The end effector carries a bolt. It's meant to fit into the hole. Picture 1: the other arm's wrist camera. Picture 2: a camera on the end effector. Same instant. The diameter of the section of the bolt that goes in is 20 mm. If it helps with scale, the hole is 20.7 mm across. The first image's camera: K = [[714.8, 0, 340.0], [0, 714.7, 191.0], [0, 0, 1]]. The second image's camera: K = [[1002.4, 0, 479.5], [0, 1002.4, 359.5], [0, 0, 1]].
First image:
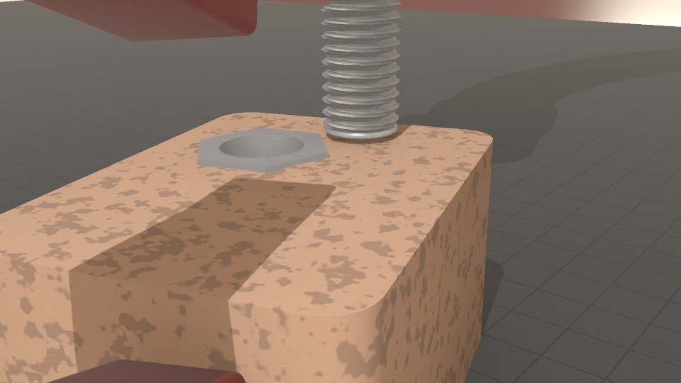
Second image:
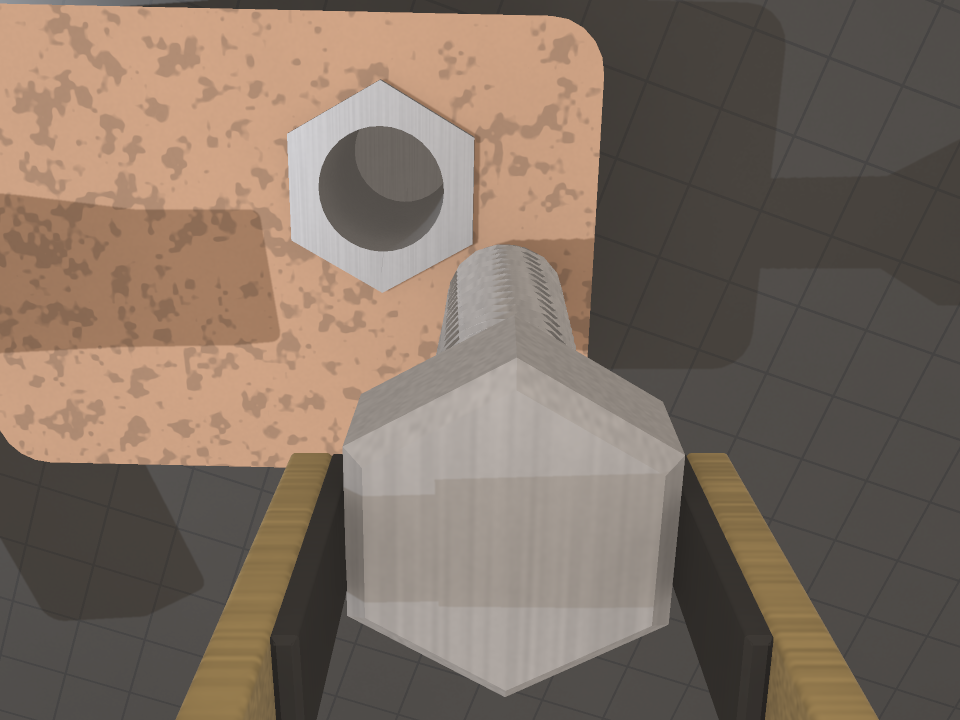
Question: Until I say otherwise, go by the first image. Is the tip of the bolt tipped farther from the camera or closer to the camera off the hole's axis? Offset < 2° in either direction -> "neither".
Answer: neither
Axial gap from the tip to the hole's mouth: 0.3 mm
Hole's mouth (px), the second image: (381, 190)
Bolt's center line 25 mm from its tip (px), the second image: (505, 345)
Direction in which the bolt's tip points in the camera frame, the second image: [0.02, -0.33, 0.94]
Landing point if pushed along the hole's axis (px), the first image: (360, 130)
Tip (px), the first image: (360, 129)
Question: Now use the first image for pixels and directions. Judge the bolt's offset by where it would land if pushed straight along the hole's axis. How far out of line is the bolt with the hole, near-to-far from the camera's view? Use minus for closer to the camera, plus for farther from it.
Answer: +11.8 mm
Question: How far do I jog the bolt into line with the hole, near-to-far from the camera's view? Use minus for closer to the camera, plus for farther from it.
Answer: -11.8 mm
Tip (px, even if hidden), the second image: (504, 298)
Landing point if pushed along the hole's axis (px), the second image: (504, 298)
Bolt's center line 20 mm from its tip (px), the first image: (360, 52)
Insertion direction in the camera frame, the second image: [0.01, -0.32, 0.95]
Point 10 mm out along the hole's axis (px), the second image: (374, 200)
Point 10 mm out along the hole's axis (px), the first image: (259, 105)
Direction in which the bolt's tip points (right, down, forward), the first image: [0.01, 0.94, 0.35]
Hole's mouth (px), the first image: (262, 145)
